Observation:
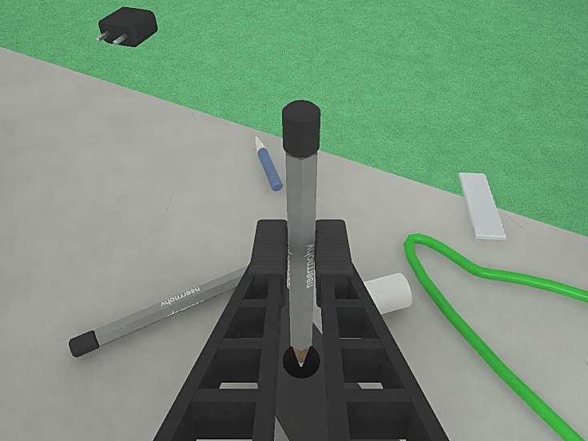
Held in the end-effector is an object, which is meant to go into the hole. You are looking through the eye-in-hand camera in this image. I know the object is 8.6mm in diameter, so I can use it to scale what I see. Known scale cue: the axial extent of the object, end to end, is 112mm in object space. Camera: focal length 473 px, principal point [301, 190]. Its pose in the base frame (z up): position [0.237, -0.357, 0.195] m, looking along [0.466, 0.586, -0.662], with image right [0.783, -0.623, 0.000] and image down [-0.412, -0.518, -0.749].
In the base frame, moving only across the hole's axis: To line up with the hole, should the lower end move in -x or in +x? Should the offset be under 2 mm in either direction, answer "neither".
neither
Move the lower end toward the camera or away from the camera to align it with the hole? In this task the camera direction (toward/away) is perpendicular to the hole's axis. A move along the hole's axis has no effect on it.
away
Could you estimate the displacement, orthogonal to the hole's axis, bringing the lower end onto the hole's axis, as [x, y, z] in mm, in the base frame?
[1.5, 1.7, 0.0]
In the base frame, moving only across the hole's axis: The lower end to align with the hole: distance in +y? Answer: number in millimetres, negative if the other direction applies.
1.7
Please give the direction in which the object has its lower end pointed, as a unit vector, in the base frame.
[0.00, 0.00, -1.00]
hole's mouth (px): [301, 360]
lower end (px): [301, 365]
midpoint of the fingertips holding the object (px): [301, 235]
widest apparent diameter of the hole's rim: 38 px
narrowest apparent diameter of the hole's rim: 35 px
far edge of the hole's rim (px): [301, 343]
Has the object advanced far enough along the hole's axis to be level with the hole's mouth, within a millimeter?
yes
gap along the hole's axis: 0.2 mm
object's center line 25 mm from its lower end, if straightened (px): [301, 328]
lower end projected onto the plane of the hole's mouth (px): [301, 366]
